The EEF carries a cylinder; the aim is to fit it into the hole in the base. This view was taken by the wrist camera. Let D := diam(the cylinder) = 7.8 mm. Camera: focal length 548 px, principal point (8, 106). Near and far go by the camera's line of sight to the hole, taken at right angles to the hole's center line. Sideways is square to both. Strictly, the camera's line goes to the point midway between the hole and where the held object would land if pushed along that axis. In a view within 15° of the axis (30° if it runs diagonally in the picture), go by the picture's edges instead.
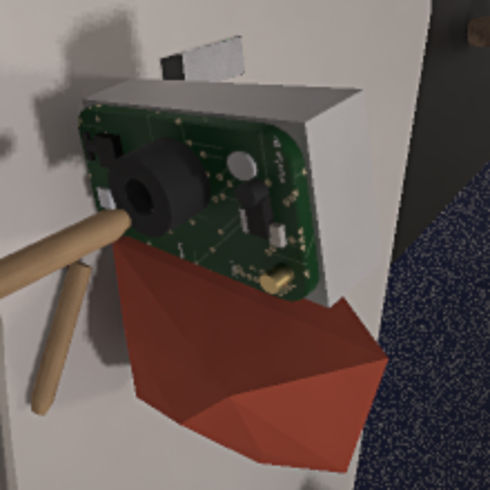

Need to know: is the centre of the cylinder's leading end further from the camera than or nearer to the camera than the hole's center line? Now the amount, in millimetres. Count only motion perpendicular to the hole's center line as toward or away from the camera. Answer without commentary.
nearer, 5 mm
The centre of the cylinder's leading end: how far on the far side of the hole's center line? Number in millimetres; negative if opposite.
-5
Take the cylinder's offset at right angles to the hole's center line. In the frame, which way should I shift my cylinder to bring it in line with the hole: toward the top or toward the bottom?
top
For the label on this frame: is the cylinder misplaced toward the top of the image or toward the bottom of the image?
Bottom
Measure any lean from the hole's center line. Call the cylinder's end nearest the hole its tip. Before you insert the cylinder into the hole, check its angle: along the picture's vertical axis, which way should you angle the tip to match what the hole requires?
Up
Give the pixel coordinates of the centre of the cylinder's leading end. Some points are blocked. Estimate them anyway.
(123, 218)
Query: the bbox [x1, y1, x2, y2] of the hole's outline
[124, 179, 151, 214]
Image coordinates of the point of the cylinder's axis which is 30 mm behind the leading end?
(25, 266)
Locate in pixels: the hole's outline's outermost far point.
(128, 202)
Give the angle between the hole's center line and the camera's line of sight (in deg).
55°
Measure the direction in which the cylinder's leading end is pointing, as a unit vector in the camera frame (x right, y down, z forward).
[0.84, -0.27, 0.47]
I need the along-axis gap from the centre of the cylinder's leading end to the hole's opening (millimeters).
10 mm
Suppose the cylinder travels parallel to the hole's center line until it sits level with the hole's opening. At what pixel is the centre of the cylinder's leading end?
(152, 202)
